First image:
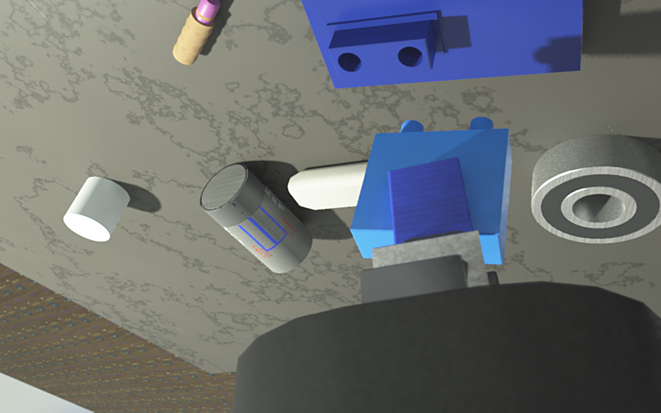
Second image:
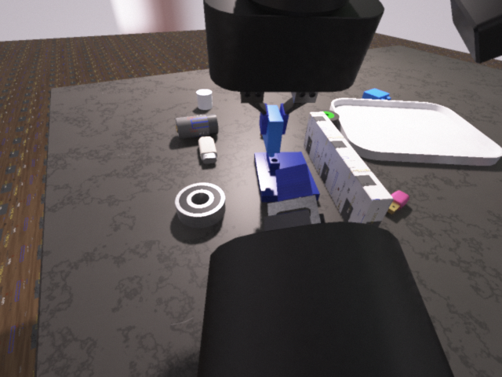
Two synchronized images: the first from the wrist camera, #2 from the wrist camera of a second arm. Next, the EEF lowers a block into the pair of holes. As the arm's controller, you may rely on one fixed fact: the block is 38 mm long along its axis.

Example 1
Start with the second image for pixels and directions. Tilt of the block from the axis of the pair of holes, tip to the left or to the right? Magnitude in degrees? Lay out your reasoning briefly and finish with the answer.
Tip at x=269, y=150
30 mm back along its center line: x=272, y=121
If it were straight, that would be at x=272, y=121
The difference has a component of 0.0 px to the left
At about 1.14 px/mm, that's 0.0 / 1.14 = 0.0 mm
Its tail end leans asin(0.0 / 30) = 0° that way
So: 0°

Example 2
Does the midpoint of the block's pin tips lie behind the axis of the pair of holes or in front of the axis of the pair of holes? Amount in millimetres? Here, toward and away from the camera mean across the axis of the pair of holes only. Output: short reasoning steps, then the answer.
The second image: tip at x=269, y=150, pair of holes at x=273, y=155
The first image: tip at x=446, y=124, pair of holes at x=379, y=59
Let g be the gap along the axis, d the offset away from the second image's camera, and s the offset to the right in the second image
s ≈ -3.7 mm
In the second image it looks 4.1 mm out along the axis: 0.84 g + 0.55 d = 4.1
In the first image it looks 21.5 mm across the axis (right is positive): -0.97 d - 0.25 s = 21.5
Solving: g = 18.8 mm, d = -21.2 mm
So: 21.2 mm in front

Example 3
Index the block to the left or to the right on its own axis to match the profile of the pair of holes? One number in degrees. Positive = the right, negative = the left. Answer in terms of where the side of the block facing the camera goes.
0

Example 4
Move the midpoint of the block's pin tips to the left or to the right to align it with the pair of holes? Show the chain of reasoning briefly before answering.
Tip at x=269, y=150, pair of holes at x=273, y=155
Gap along the axis ≈ 18.8 mm
Pushed straight in, it lands at x=268, y=166
Its miss has a component of 3.6 px to the left
Scale that way ≈ 0.97 px/mm
Offset = 3.6 / 0.97 = 3.7 mm
So: right
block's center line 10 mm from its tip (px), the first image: x=441, y=153
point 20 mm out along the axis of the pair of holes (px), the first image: x=364, y=109
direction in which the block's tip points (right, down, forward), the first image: [0.24, -0.80, 0.56]
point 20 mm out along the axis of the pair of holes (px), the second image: x=274, y=138
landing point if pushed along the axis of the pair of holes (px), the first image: x=455, y=76

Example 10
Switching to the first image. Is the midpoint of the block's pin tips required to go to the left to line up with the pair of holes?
yes
